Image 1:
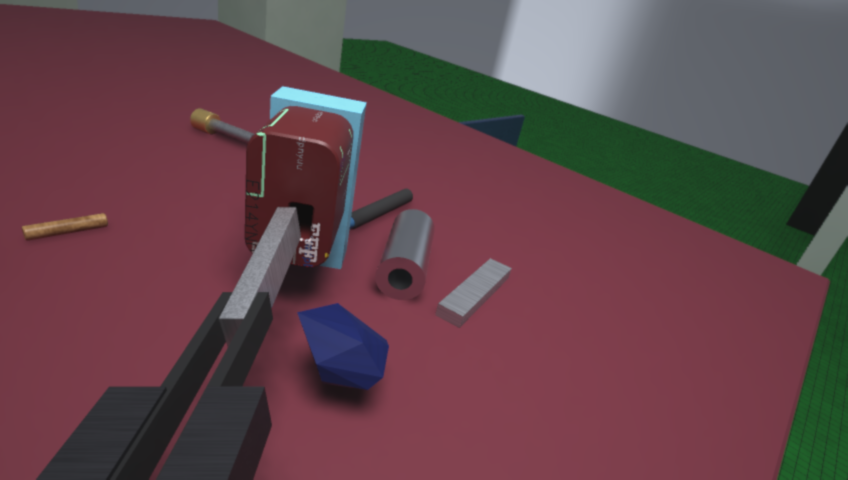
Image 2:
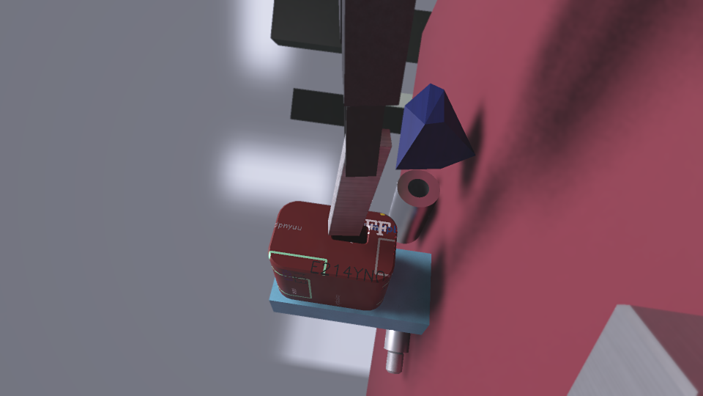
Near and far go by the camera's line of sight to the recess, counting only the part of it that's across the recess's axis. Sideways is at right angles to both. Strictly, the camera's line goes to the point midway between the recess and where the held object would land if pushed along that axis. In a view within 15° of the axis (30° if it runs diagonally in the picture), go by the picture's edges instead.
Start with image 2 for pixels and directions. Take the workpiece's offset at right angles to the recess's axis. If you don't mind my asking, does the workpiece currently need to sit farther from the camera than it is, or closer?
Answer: farther
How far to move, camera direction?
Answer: 2 mm away from the camera.
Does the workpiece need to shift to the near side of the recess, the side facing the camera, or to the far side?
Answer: far
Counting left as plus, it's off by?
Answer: 3 mm
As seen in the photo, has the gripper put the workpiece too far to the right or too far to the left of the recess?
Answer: It has put it too far to the left.
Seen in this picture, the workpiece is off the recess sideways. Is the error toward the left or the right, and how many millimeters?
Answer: Toward the left, 3 mm
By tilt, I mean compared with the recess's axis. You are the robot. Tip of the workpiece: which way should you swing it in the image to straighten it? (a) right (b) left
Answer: a
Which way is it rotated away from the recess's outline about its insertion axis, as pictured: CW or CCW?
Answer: CCW
